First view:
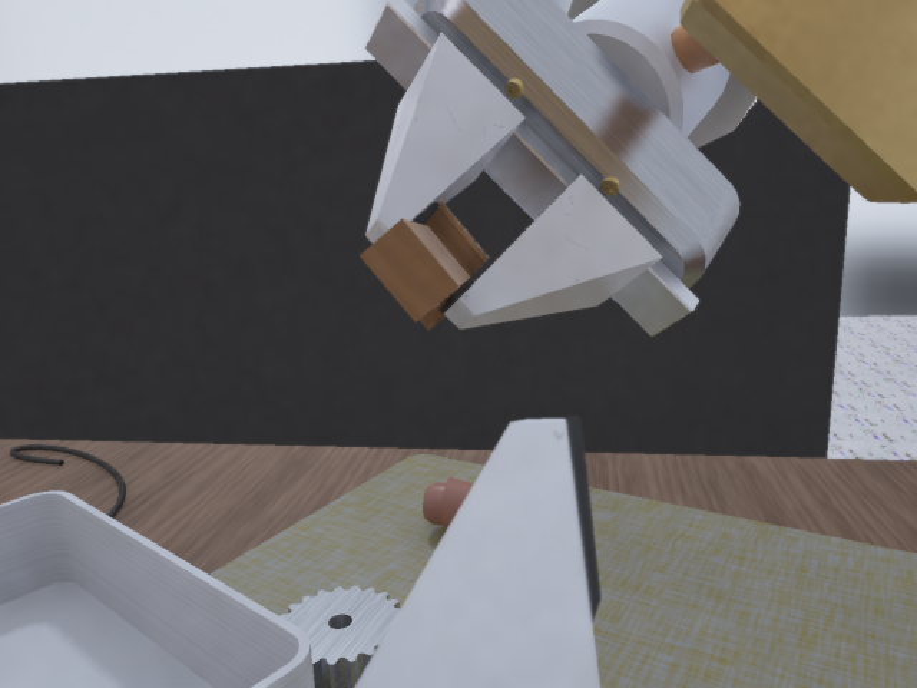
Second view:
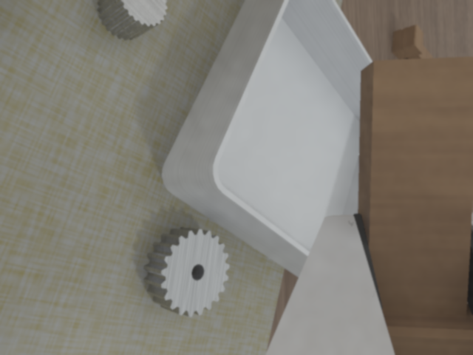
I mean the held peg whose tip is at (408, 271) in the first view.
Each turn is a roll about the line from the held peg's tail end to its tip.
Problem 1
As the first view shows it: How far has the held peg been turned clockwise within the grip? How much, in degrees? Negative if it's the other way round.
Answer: 5
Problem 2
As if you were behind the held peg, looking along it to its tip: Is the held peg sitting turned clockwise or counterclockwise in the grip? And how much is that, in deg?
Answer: 5 deg counterclockwise
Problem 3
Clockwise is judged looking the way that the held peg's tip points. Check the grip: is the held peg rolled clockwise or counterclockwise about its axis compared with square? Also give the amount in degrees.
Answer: 5 deg counterclockwise
